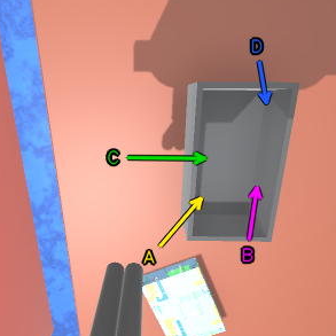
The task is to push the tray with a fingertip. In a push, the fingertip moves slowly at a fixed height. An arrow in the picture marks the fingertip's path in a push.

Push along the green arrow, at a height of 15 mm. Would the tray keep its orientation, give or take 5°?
Yes
